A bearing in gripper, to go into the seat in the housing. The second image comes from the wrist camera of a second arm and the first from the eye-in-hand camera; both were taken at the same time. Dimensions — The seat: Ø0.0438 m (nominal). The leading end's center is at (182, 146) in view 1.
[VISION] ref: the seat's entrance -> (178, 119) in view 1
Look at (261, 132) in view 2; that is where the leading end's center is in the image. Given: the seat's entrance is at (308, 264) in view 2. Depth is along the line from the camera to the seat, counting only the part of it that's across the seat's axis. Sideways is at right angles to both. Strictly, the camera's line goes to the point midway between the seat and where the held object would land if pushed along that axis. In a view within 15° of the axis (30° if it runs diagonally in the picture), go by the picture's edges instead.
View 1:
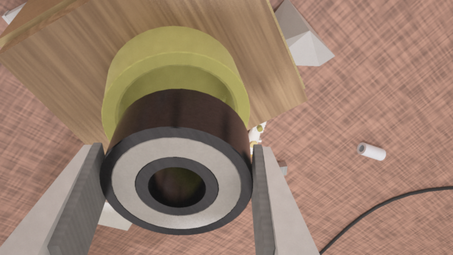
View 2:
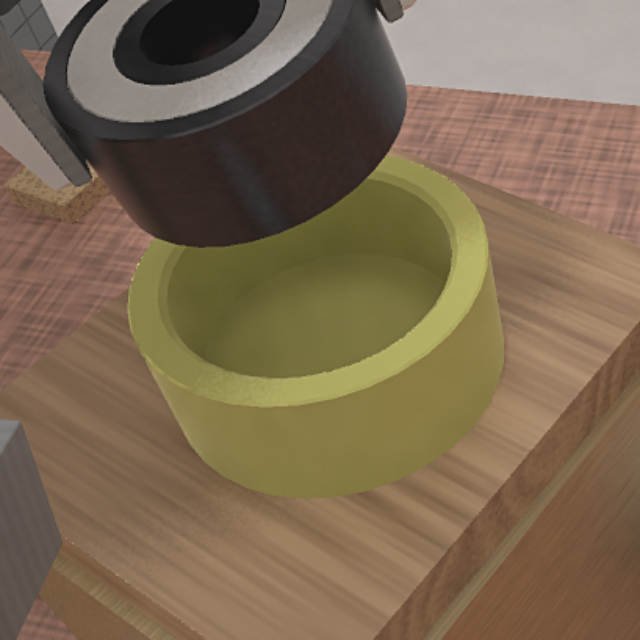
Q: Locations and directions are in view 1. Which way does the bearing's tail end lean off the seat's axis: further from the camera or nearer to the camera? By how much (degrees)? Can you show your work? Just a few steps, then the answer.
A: Leading end at (182, 146)
10 mm back along its center line: (179, 167)
If it were straight, that would be at (185, 167)
The difference has a component of 0.2 px nearer to the camera
At about 2.46 px/mm, that's 0.2 / 2.46 = 0.1 mm
Its tail end leans asin(0.1 / 10) = 1° that way, so its leading end points further from the camera
=> nearer, 1°
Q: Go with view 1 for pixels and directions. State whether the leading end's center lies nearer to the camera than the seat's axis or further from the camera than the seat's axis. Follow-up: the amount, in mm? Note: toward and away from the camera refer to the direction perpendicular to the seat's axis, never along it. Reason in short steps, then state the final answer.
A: View 1: leading end at (182, 146), seat at (178, 119)
View 2: leading end at (261, 132), seat at (308, 264)
Let g be the gap along the axis, d the offset away from view 1's camera, and s the offset to the right in view 1
s ≈ 0.4 mm
In view 1 it looks 8.6 mm out along the axis: 0.58 g + 0.81 d = 8.6
In view 2 it looks 19.3 mm out along the axis: 0.75 g - 0.65 d + 0.11 s = 19.3
Solving: g = 21.5 mm, d = -4.8 mm
=> nearer, 4.8 mm
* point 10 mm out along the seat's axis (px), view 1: (180, 136)
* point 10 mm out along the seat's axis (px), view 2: (291, 214)
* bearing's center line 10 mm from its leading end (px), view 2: (229, 75)
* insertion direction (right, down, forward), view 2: [0.07, 0.65, 0.76]
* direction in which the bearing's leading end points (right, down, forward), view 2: [0.22, 0.58, 0.79]
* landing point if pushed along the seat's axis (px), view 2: (299, 245)
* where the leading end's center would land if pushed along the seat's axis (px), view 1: (178, 109)
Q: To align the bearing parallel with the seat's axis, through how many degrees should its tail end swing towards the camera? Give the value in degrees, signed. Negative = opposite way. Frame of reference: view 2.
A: -1
